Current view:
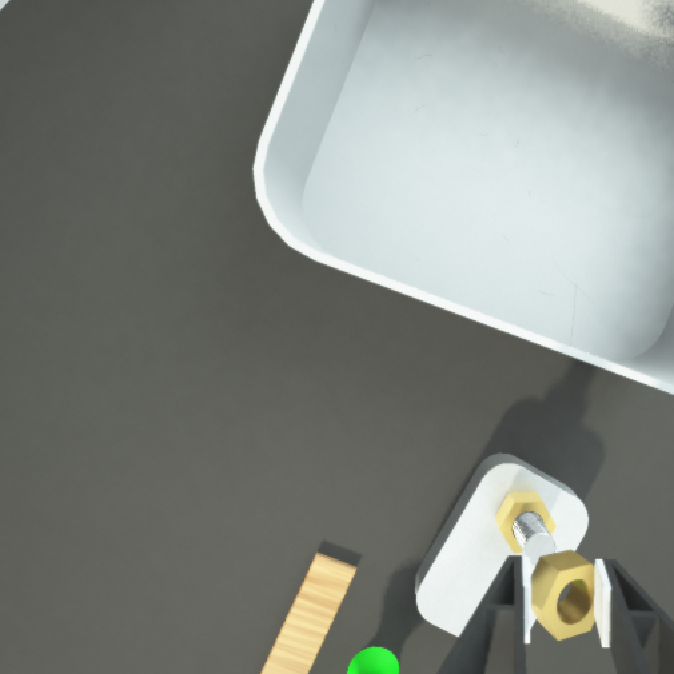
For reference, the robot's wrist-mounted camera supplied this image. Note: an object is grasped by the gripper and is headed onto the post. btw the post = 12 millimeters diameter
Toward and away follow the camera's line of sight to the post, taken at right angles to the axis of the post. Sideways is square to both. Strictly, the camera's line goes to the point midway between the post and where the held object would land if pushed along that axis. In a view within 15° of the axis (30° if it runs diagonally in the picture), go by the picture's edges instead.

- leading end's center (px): (554, 584)
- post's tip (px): (539, 549)
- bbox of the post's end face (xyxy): [523, 533, 555, 565]
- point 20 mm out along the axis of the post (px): (556, 579)
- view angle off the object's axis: 43°
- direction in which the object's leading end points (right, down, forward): [-0.44, -0.02, 0.90]
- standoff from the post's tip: 28.7 mm
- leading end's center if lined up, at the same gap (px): (564, 595)
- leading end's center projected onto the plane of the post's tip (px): (531, 539)

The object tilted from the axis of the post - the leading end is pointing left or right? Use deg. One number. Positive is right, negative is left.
-16

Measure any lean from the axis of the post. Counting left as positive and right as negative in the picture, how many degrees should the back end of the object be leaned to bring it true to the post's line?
16°

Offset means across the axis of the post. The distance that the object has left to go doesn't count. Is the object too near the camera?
Yes

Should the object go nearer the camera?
No
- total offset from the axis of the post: 4.7 mm
